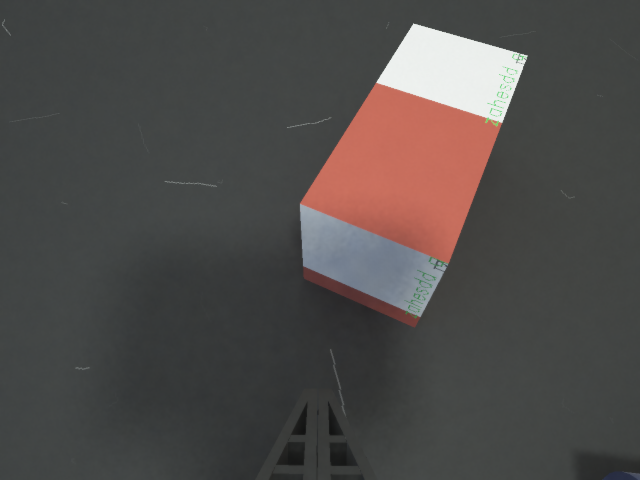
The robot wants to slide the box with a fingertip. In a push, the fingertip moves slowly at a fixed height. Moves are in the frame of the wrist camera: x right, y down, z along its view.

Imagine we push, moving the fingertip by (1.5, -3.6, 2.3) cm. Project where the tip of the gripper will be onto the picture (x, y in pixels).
(374, 244)

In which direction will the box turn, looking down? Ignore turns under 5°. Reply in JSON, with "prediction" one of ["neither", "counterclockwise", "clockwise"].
{"prediction": "neither"}
